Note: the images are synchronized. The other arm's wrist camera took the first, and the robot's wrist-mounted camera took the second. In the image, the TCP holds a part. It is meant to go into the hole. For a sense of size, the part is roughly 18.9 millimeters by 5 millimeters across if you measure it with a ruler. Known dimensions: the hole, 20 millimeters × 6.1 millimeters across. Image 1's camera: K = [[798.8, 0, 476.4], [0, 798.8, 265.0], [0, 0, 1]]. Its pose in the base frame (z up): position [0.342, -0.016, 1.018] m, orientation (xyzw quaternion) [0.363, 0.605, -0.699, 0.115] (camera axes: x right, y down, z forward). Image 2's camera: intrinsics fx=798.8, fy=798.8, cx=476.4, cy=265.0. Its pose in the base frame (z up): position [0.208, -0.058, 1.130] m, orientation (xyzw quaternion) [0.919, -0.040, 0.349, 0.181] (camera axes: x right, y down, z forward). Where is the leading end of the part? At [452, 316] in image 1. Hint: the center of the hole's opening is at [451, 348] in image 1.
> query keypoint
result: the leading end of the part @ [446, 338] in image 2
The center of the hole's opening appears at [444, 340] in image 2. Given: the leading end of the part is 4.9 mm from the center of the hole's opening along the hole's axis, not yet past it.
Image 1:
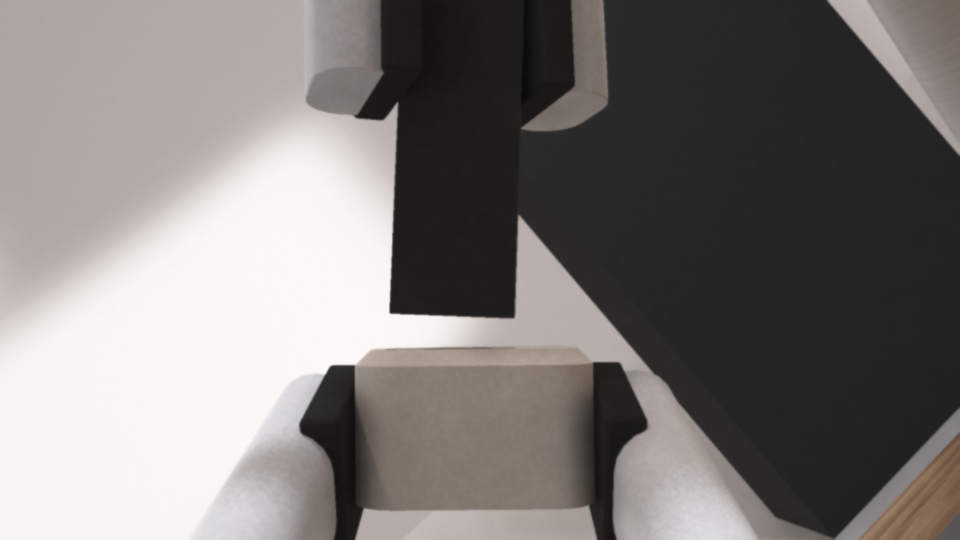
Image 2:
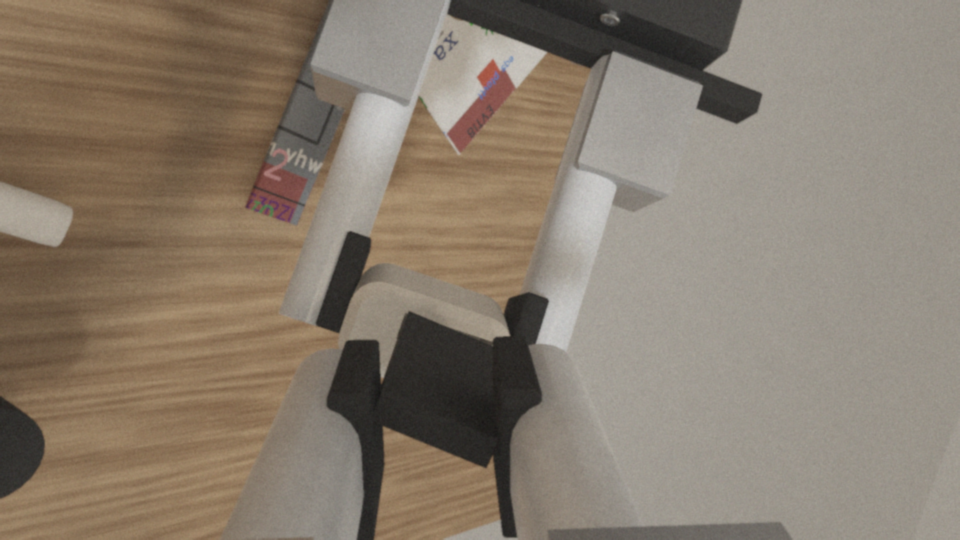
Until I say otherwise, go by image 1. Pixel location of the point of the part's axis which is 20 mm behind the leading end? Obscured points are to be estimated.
[457, 187]
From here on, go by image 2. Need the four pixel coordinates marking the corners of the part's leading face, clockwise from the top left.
[408, 310], [492, 345], [482, 366], [399, 331]
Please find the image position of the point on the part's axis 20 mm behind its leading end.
[442, 368]
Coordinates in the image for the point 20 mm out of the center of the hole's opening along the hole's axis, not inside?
[445, 370]
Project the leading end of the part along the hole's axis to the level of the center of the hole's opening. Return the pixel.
[445, 332]
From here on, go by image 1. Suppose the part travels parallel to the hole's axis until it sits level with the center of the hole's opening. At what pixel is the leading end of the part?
[453, 348]
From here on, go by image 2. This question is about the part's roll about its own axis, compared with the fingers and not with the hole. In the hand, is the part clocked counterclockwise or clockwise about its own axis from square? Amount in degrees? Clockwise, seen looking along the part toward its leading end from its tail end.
24.5° clockwise
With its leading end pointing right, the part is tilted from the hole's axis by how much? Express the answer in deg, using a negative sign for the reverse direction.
2.4
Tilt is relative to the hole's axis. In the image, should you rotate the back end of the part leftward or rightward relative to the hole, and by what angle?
Rightward, 2.4°
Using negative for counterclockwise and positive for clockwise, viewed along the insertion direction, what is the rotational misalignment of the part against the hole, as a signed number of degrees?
+3.9°
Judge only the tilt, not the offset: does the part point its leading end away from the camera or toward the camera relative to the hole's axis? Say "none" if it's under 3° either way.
none
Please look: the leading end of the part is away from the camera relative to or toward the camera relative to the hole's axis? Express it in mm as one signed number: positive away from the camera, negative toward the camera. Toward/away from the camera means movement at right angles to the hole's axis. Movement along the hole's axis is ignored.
-1.8
